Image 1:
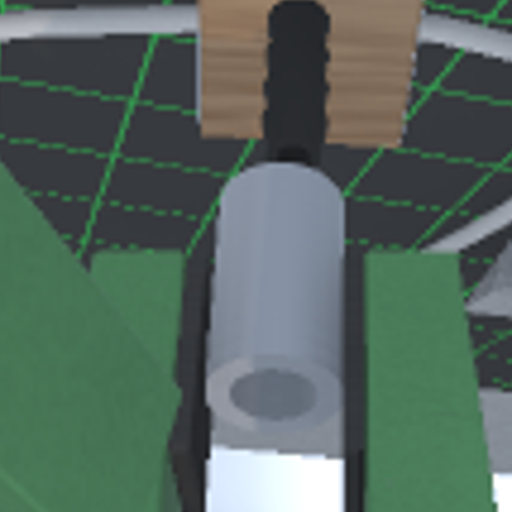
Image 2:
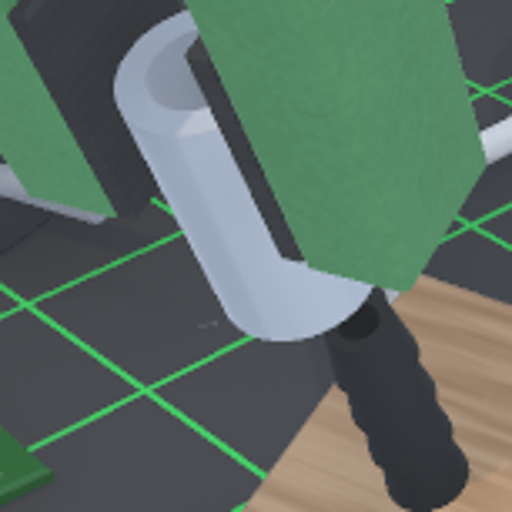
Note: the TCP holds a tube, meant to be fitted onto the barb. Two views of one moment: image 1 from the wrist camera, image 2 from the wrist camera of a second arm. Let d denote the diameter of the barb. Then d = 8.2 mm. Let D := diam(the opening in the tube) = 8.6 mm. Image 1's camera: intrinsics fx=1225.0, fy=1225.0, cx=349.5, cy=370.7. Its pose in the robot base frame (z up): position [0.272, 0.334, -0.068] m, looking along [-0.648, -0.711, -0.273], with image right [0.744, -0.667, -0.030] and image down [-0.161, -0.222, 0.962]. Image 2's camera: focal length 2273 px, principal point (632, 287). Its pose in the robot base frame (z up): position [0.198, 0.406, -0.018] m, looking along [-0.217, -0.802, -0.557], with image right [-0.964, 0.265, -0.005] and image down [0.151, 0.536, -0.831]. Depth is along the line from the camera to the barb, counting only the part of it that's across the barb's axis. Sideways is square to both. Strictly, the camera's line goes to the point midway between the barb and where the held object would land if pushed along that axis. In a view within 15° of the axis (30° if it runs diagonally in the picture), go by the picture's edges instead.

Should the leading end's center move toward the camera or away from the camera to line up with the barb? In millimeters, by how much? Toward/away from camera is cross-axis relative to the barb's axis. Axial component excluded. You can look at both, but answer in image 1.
away, 4.3 mm
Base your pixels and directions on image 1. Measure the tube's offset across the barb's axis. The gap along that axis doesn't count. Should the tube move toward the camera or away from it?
away
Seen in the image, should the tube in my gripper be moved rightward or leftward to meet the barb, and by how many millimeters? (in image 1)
Rightward, 1.0 mm
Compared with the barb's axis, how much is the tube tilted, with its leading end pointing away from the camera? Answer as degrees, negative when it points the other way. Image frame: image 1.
0
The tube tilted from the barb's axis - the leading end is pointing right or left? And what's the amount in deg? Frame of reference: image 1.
0°
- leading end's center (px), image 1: (282, 205)
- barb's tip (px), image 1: (293, 158)
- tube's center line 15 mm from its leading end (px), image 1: (277, 313)
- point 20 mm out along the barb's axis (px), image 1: (288, 289)
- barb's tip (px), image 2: (357, 321)
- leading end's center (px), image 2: (300, 278)
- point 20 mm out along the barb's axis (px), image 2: (289, 171)
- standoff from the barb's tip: 11.7 mm
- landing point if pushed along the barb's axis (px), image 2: (340, 362)
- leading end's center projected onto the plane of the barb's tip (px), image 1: (285, 130)
